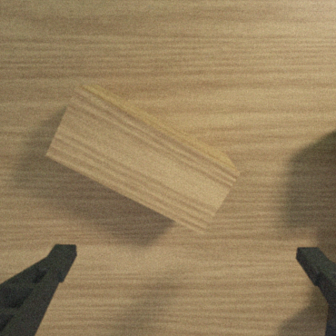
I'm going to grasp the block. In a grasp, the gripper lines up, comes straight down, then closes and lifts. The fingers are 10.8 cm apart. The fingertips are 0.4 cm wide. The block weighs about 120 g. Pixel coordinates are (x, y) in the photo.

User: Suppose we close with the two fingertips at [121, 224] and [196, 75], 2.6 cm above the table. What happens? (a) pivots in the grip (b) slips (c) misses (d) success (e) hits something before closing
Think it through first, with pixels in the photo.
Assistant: Way in: clear.
The fingers overlap it by 2.0 cm from their tips.
Width at the pads: 4.3 cm
Once gripped, the pads press on it head-on.
Weight: about 120 g
Center of mass: [146, 155], 0.6 cm horizontally from the middle of where it's gripped
The pads can hold that.
Answer: d
